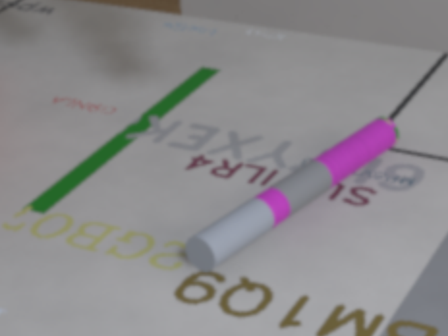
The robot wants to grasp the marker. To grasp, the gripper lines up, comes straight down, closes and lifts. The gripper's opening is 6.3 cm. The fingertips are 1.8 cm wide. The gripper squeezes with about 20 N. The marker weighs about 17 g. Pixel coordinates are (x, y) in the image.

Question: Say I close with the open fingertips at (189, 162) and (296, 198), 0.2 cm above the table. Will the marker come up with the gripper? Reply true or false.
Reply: false
